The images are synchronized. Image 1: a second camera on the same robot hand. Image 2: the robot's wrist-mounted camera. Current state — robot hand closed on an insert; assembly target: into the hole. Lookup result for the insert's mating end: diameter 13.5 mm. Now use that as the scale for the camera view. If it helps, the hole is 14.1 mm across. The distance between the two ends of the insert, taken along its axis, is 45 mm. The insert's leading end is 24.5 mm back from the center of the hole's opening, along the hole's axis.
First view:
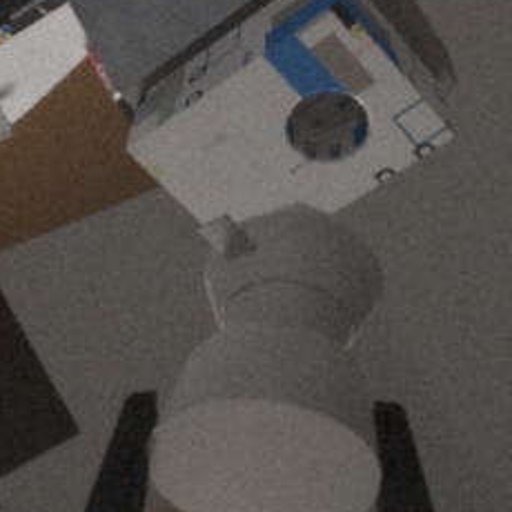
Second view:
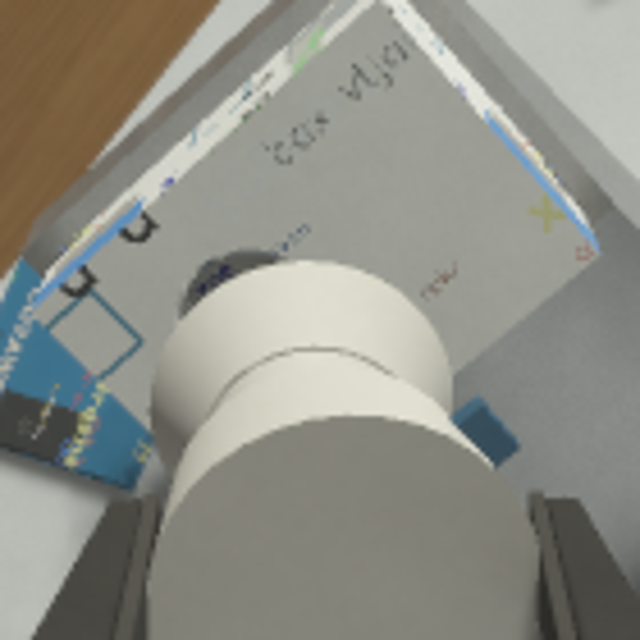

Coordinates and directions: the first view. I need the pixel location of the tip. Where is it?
[299, 237]
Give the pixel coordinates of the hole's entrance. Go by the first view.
[328, 127]
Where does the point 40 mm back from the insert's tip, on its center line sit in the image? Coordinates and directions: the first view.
[267, 440]
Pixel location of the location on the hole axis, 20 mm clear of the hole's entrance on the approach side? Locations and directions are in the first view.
[333, 197]
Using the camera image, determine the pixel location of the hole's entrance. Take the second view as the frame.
[249, 321]
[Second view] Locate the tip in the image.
[292, 364]
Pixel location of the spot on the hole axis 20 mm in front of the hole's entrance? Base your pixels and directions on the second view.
[240, 394]
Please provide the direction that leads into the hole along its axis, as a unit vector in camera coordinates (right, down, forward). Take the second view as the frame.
[0.01, -0.44, 0.90]
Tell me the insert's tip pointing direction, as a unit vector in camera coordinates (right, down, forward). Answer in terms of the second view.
[-0.09, -0.44, 0.89]
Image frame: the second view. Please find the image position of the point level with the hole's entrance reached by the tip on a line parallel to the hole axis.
[297, 277]
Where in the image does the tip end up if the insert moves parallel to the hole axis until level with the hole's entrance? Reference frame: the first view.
[298, 148]
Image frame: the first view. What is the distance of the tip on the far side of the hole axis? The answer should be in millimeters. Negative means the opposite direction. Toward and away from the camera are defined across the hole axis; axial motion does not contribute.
4.0
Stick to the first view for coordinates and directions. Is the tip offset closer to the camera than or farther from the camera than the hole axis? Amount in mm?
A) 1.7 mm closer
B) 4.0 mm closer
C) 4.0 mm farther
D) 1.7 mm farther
C
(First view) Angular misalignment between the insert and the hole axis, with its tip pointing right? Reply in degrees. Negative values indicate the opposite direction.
6
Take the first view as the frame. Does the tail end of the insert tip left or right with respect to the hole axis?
left
